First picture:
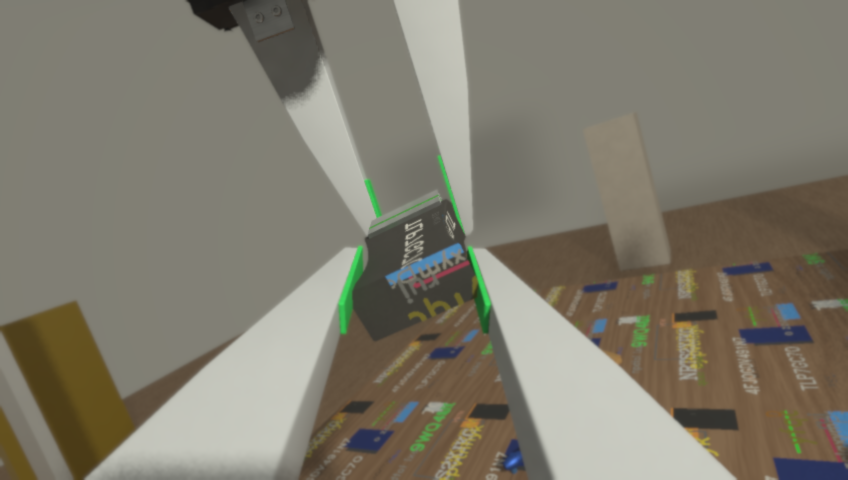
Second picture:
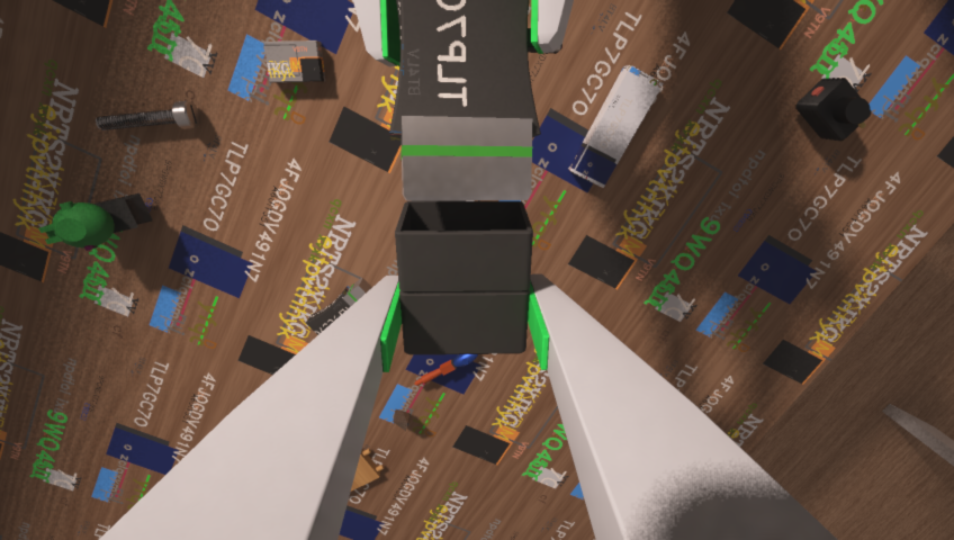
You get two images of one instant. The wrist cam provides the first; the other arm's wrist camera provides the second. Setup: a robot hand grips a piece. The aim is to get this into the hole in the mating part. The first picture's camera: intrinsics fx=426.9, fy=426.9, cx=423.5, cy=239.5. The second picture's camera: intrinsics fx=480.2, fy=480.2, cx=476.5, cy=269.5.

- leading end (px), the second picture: [462, 200]
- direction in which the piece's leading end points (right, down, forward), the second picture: [0.00, 0.99, 0.16]
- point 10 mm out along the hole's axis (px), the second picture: [463, 176]
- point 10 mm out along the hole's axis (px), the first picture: [418, 240]
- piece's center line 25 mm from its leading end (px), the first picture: [415, 248]
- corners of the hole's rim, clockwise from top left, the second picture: [409, 202], [518, 201], [527, 230], [400, 230]
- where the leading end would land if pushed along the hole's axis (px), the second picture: [463, 224]
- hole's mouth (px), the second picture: [464, 215]
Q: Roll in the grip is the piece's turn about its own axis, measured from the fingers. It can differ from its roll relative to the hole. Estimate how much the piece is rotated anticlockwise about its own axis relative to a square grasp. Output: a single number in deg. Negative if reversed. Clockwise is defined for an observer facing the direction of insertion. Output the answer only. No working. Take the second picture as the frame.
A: 27
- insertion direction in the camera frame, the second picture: [0.00, 0.89, 0.45]
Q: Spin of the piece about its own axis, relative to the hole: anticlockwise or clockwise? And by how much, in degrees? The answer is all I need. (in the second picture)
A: 8° anticlockwise
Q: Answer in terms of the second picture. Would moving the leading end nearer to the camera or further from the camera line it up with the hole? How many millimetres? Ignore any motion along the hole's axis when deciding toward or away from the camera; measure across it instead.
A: 6.2 mm further
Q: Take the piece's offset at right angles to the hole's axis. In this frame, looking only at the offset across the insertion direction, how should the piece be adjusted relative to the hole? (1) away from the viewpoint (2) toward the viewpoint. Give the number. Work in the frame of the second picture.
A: 1
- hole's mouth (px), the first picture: [420, 239]
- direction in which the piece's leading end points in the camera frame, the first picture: [-0.02, -0.35, 0.94]
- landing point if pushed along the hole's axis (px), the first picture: [416, 224]
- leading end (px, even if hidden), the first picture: [415, 225]
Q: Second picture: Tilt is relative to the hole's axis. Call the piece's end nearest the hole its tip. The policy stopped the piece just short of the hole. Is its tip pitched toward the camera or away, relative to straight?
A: Its tip is pitched toward the camera.
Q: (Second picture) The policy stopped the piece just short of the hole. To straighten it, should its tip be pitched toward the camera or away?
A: Its tip should be pitched away from the camera.
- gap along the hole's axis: 6.0 mm
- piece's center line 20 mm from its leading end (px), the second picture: [462, 112]
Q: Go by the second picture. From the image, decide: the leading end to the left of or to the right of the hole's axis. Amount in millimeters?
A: 0.2 mm left
